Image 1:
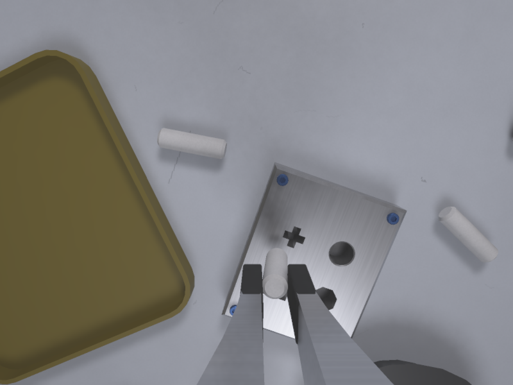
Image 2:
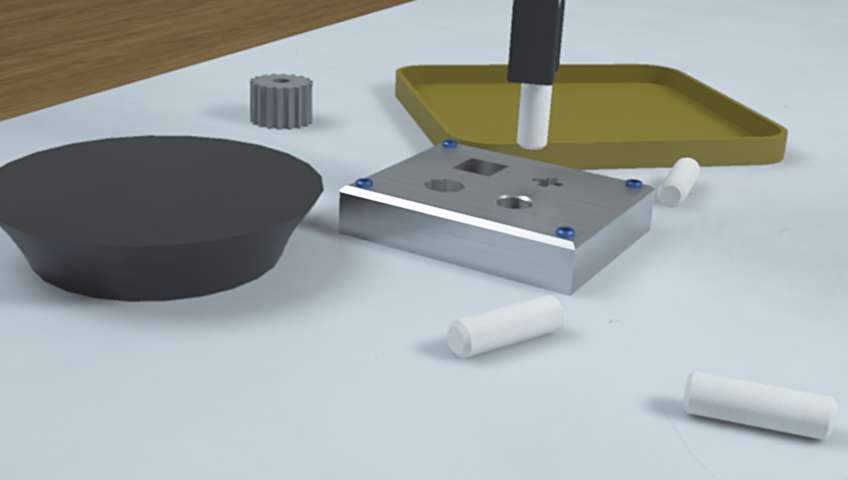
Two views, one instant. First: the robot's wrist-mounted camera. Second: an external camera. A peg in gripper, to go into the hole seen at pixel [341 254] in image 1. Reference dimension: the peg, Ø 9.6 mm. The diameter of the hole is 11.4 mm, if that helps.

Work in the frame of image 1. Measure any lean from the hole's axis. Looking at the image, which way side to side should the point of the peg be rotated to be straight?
Left
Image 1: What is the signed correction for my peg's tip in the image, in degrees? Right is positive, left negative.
-2°
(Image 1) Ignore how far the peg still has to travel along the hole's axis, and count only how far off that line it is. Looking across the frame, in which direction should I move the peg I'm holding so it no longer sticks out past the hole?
To the right.
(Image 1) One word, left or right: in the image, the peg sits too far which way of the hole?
left
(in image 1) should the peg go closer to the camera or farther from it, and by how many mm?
farther from the camera, 11 mm
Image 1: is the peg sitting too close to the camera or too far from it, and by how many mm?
too close to the camera, 11 mm
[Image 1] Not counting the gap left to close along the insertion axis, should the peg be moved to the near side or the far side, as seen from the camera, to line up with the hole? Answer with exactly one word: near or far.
far
